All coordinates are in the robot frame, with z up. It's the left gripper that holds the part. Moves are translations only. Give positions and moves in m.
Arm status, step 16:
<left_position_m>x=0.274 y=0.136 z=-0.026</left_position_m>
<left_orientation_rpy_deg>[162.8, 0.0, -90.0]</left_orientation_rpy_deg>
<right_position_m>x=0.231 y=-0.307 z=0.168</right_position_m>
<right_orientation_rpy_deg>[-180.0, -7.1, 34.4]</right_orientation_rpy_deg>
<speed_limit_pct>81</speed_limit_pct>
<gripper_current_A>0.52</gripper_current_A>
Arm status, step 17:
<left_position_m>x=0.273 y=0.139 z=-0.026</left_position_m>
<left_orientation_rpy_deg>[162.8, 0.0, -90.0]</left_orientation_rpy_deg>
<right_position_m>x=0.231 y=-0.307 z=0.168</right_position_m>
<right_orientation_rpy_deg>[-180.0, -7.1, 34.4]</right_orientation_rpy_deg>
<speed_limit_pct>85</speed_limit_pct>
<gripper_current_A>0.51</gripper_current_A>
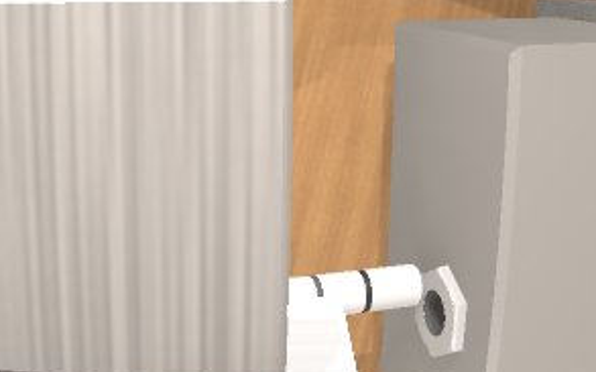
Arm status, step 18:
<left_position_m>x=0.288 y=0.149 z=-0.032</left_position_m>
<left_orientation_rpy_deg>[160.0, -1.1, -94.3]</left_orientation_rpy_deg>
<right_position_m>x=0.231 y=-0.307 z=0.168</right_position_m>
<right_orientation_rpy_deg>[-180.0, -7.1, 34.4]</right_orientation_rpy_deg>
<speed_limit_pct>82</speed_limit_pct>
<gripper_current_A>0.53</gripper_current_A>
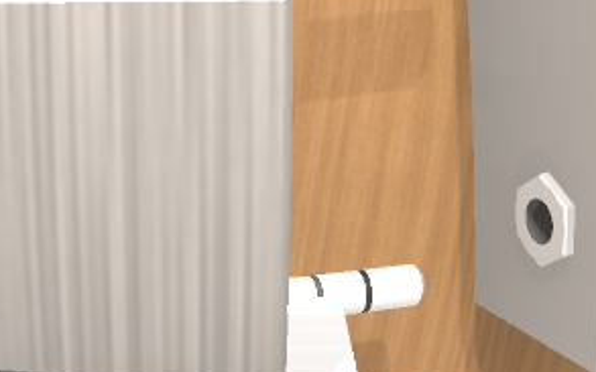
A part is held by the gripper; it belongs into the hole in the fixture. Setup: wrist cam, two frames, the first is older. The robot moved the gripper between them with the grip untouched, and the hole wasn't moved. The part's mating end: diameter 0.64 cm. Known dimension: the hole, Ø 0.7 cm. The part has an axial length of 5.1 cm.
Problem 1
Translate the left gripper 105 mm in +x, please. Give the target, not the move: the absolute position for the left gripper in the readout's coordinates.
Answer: x=0.393 y=0.149 z=-0.032
